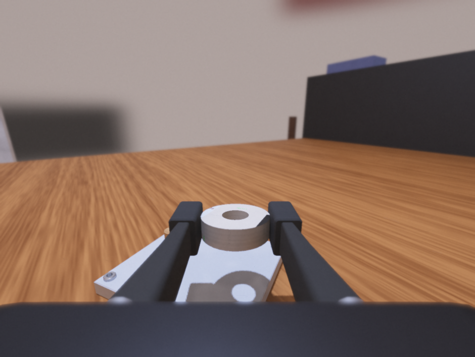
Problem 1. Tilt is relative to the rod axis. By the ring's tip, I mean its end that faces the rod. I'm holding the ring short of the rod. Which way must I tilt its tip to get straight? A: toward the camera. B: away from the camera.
B
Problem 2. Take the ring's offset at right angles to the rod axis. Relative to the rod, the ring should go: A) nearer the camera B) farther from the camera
B
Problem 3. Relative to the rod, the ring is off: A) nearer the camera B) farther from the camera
A
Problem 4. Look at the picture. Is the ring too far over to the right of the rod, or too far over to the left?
right
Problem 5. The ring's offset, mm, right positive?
30.4 mm
